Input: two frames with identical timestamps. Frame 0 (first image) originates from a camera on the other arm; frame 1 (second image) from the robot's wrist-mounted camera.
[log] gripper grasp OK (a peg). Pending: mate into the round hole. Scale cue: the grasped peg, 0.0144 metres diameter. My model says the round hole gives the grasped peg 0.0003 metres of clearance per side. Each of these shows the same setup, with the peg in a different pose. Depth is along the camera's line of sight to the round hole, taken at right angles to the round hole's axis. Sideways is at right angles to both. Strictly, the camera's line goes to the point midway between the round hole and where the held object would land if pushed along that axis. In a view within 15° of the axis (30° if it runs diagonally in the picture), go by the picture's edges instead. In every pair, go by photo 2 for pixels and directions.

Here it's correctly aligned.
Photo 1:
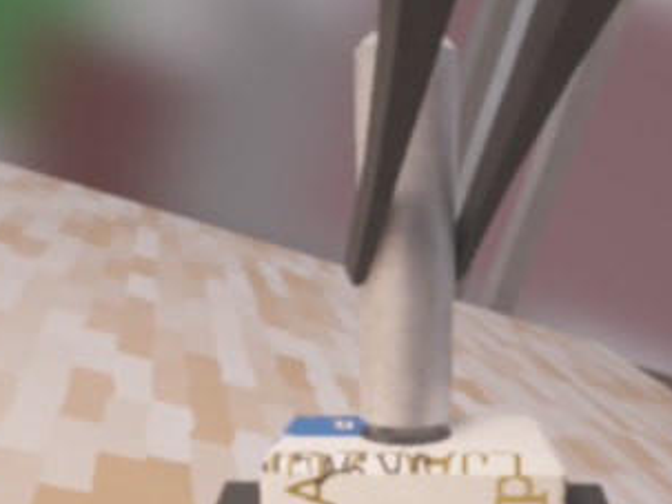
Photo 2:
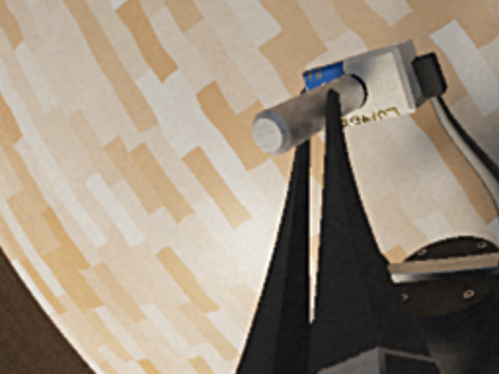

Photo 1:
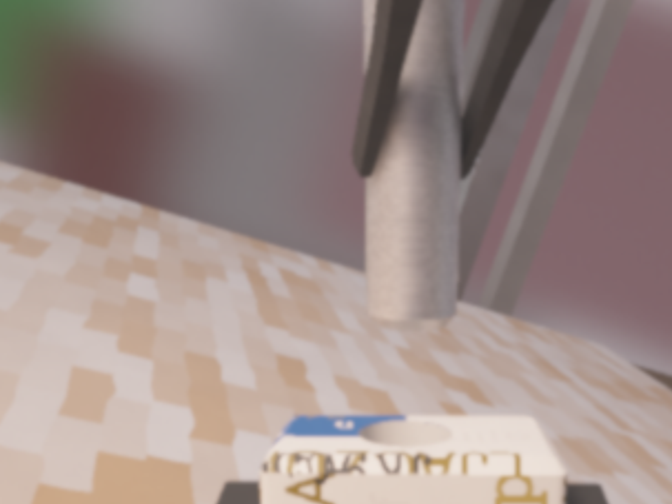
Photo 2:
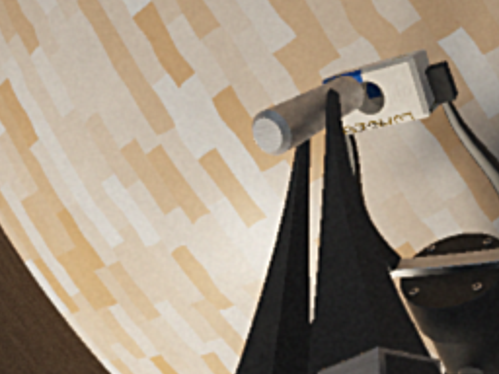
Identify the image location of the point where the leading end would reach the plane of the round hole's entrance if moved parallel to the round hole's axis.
(365, 83)
